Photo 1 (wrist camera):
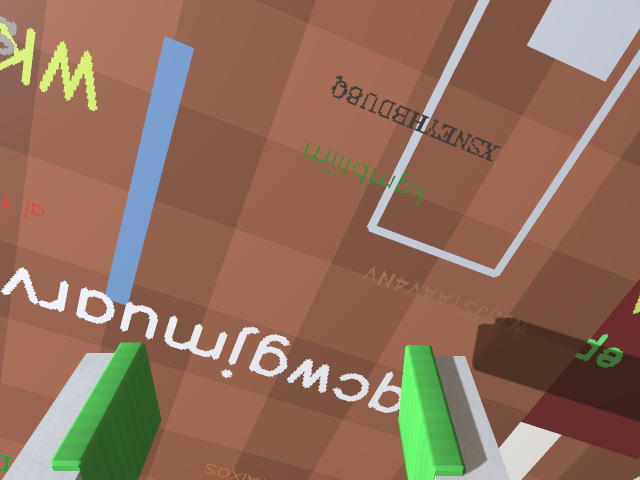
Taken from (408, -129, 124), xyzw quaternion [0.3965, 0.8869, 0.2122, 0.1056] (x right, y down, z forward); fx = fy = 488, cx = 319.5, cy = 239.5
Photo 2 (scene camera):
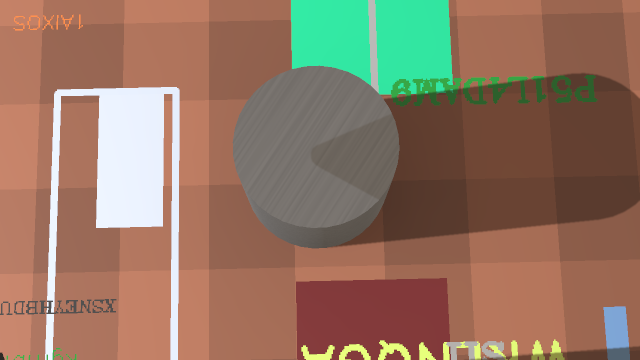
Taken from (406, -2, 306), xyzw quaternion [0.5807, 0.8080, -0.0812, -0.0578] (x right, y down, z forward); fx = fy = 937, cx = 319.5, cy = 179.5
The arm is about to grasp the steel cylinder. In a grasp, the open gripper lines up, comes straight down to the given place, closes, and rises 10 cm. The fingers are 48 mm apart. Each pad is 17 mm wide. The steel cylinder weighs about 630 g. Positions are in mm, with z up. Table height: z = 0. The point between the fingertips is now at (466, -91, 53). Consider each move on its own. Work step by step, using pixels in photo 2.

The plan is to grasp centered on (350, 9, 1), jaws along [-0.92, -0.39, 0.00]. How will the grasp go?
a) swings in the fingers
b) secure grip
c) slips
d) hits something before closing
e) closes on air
Open fingertips: (398, 144) and (412, 287)
Their height above the table: 1 mm
Way in: a finger hits the steel cylinder at (376, 96).
Answer: d

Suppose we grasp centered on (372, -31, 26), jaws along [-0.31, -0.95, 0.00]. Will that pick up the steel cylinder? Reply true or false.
Open fingertips: (203, 181) and (329, 275)
Their height above the table: 26 mm
Way in: clear.
The fingers overlap it by 20 mm from their tips.
They meet a corner or a slope.
That's too steep for friction to hold.
Answer: false
